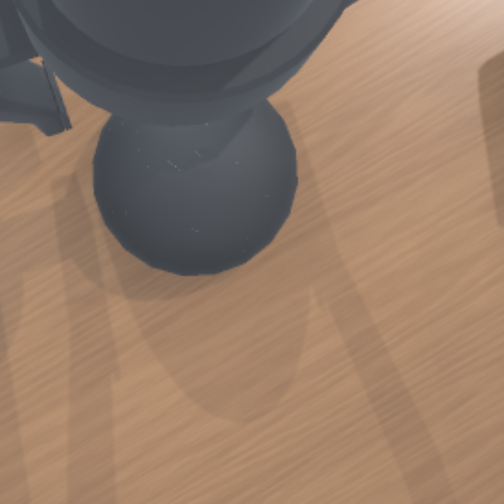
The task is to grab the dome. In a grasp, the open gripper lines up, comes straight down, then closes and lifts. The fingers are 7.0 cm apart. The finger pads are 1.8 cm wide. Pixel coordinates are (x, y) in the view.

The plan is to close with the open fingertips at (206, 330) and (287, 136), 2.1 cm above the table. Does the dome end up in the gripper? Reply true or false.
false
